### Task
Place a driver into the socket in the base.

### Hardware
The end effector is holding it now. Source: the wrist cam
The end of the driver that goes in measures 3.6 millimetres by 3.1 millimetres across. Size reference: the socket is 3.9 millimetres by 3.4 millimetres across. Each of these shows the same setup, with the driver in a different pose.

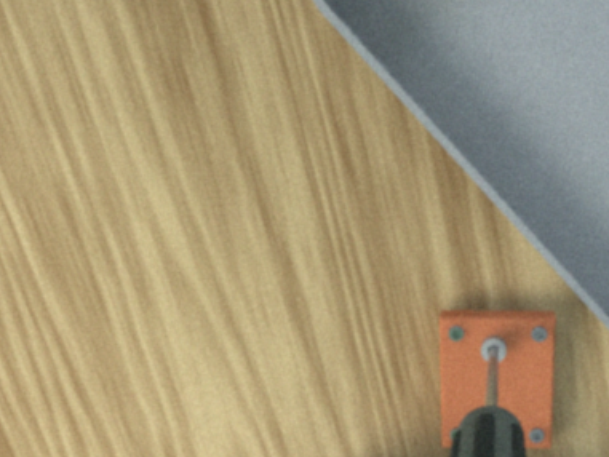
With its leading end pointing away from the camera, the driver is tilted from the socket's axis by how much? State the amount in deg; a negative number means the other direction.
0

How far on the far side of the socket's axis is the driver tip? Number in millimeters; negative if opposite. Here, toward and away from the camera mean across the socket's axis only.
0.0

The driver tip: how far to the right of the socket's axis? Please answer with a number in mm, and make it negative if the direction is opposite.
0.0
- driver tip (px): (493, 353)
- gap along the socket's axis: 2.4 mm

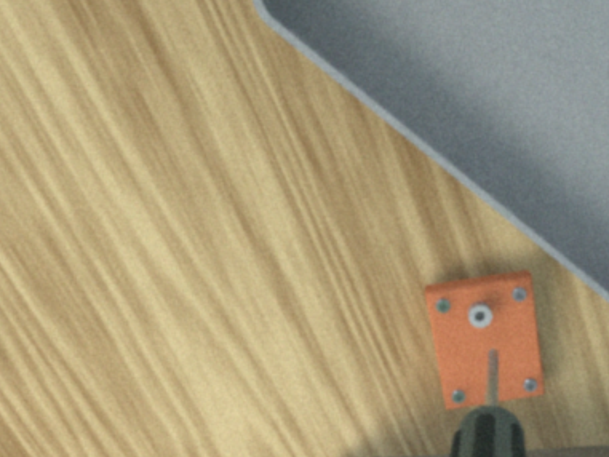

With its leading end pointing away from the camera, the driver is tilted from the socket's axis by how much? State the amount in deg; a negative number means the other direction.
6

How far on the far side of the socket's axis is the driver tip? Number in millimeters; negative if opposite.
4.2

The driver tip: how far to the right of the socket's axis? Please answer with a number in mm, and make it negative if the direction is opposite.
1.4
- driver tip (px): (493, 353)
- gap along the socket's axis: 25.9 mm

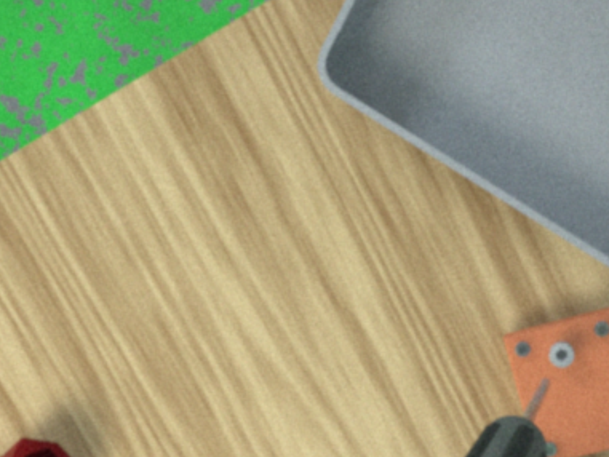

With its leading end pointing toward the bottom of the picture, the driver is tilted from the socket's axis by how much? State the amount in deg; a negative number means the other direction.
-1

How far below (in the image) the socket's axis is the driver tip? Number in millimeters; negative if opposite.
8.1

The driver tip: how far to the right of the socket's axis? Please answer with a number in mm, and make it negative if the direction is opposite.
-5.0
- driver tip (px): (545, 382)

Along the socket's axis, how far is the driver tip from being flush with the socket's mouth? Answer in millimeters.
Hard to tell from nearly end-on: probably 0 to 15 mm. A side view would help.

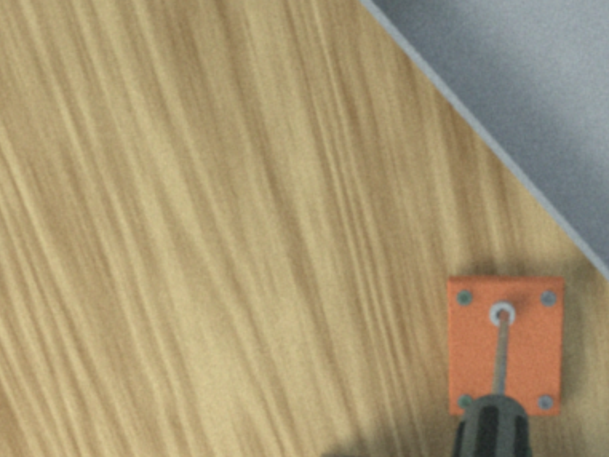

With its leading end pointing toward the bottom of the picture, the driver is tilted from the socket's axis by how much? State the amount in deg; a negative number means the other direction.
-8

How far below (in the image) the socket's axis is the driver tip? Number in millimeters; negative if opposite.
-1.3

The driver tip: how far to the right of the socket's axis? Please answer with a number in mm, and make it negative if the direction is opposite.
0.9
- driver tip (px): (505, 314)

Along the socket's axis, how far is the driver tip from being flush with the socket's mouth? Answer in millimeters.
Hard to tell from nearly end-on: probably 0 to 13 mm. A side view would help.

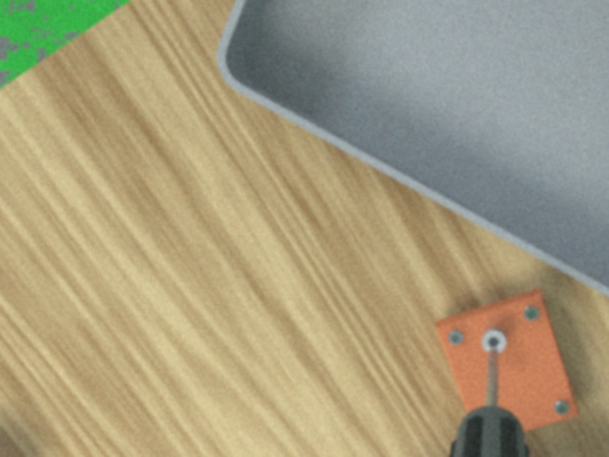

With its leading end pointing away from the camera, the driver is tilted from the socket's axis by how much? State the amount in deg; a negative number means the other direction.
0

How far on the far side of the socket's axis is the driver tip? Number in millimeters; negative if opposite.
0.1

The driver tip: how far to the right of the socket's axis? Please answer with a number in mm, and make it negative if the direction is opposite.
0.0
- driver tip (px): (493, 353)
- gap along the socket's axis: 12.7 mm

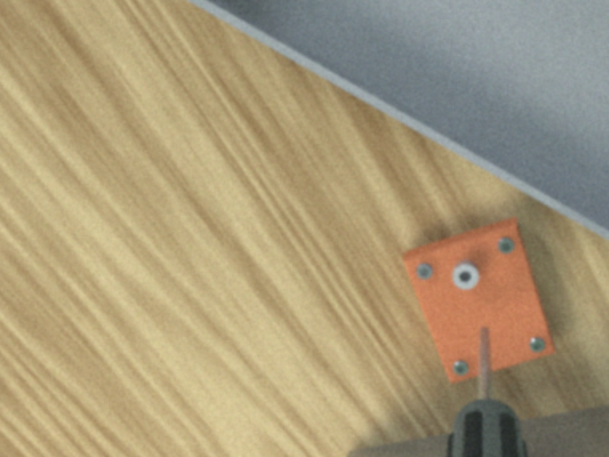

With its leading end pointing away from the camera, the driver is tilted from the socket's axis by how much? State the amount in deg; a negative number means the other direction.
3

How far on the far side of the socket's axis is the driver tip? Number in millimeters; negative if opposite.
16.0

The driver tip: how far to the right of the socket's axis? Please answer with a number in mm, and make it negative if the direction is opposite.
5.8
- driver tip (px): (484, 331)
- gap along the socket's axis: 6.5 mm

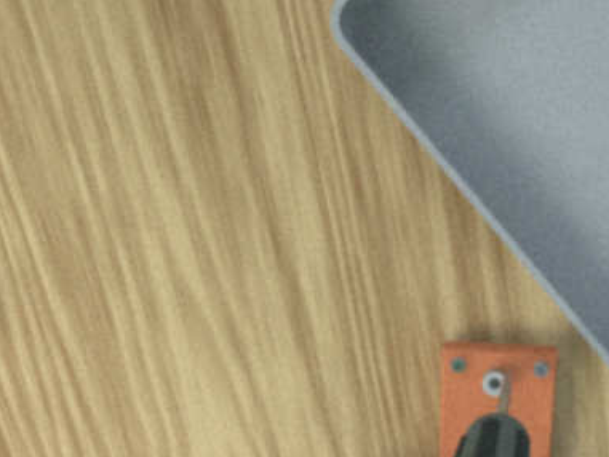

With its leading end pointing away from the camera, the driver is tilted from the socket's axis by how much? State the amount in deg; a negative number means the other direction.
3

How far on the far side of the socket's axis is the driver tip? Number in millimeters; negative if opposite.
-3.6

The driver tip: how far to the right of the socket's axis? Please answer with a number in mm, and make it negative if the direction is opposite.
4.3
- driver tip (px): (508, 375)
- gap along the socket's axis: 0.7 mm

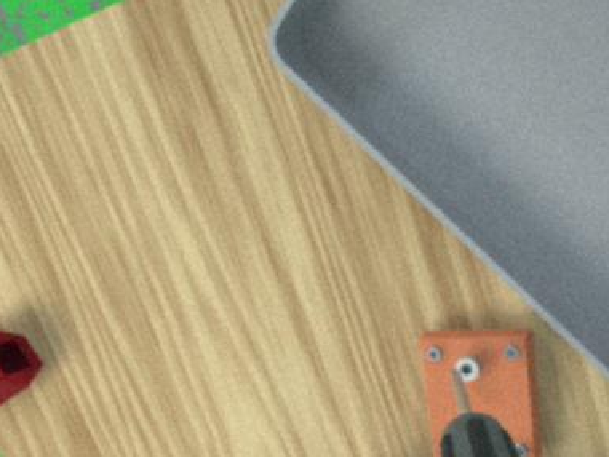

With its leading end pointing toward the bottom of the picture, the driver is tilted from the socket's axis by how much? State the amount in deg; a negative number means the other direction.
5

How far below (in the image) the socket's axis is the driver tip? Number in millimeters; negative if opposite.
-1.8

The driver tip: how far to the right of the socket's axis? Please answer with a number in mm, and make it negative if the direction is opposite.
-1.0
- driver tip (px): (455, 373)
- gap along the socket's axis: 9.4 mm
